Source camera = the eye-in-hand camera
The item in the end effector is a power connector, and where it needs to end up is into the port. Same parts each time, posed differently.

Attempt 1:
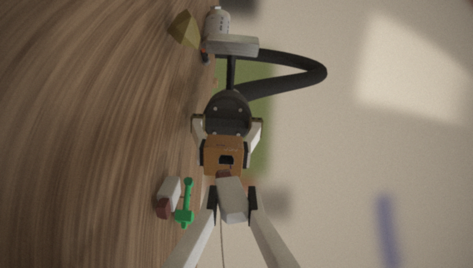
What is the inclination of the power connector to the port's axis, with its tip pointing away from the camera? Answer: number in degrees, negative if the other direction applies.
-2

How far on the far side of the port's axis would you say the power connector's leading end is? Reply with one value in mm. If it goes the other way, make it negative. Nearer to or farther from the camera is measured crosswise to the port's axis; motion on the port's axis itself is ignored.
4.2
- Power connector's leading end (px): [223, 173]

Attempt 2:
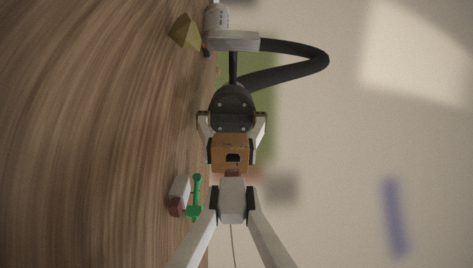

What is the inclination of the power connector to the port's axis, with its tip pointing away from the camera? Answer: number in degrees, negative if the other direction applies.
0

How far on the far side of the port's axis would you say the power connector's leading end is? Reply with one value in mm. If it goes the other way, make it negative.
0.0
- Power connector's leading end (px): [232, 173]

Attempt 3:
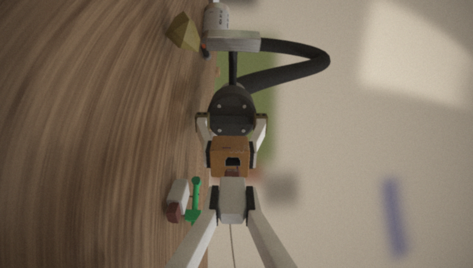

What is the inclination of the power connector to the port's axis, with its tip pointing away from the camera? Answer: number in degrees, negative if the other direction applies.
0

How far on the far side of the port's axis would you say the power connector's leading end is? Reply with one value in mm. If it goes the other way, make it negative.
0.0
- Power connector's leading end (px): [232, 173]

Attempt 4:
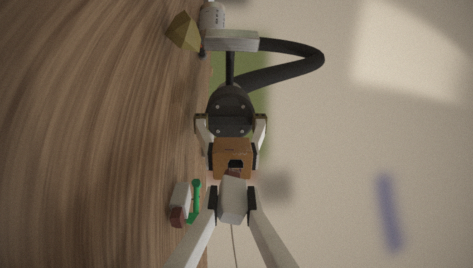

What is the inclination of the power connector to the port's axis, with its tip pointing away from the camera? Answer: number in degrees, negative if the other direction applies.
0

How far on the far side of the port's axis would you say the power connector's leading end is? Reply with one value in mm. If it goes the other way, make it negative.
-0.4
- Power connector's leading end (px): [232, 173]

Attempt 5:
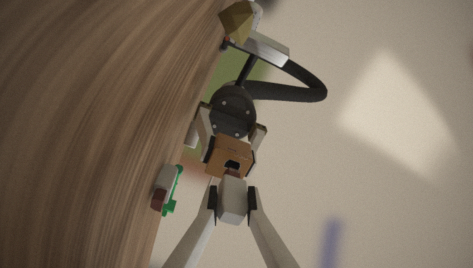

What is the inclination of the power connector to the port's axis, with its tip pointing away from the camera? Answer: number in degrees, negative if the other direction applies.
0

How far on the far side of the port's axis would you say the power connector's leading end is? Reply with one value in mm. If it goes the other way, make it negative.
0.0
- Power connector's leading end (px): [232, 173]

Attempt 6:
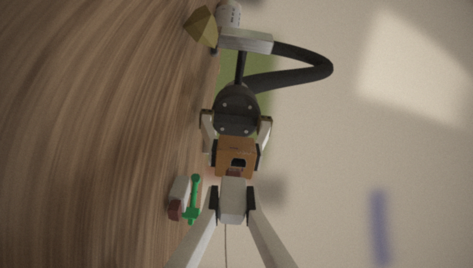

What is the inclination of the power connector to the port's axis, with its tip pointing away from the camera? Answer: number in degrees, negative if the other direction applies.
-1

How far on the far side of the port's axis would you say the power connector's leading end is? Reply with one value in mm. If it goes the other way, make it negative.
-0.6
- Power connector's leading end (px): [233, 172]
